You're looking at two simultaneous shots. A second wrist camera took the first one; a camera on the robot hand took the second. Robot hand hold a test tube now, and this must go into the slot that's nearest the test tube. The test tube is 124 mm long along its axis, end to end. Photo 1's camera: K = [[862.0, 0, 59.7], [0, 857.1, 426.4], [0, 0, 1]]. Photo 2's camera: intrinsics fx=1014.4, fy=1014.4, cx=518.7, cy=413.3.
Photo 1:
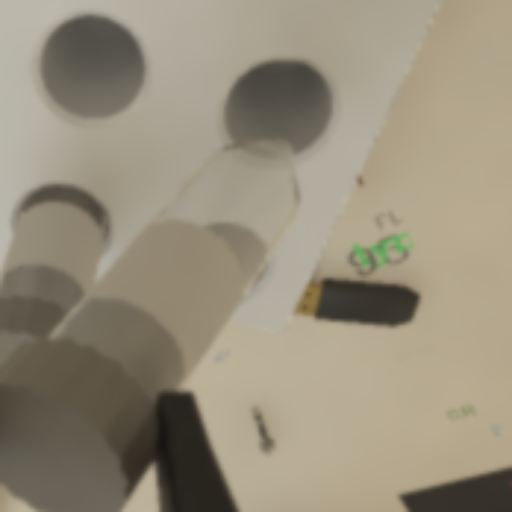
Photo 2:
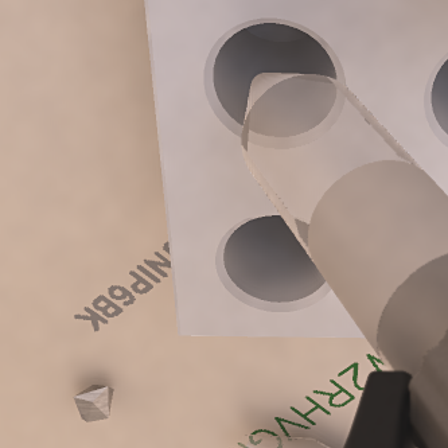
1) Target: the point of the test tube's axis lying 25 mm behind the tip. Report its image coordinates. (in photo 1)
(245, 196)
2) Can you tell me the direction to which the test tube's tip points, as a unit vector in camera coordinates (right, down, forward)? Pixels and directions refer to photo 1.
[0.49, -0.64, 0.59]
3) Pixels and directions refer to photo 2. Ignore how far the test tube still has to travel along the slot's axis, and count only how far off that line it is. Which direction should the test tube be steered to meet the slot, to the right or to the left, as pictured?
It should be steered to the right.
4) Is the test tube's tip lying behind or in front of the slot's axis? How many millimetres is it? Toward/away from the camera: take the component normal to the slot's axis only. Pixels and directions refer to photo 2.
4.6 mm in front
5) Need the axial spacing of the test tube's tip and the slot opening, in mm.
10.0
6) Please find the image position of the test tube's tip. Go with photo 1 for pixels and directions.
(279, 151)
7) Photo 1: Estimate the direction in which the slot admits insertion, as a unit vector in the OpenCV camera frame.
[0.16, -0.73, 0.66]
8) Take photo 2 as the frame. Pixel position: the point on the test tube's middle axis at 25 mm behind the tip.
(305, 137)
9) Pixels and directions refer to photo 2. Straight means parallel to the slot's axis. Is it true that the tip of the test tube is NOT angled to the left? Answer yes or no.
no
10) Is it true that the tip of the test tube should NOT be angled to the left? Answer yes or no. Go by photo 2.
yes
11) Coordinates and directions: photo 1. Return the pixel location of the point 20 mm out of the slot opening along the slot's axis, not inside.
(277, 153)
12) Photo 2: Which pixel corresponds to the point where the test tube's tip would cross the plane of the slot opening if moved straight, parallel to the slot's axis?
(265, 66)
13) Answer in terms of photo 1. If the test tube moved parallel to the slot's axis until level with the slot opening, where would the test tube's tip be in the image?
(279, 132)
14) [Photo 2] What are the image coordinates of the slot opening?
(276, 86)
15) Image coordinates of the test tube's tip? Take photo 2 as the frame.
(265, 87)
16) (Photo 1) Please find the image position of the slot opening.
(277, 115)
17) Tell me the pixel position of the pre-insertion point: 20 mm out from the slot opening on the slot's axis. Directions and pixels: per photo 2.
(275, 128)
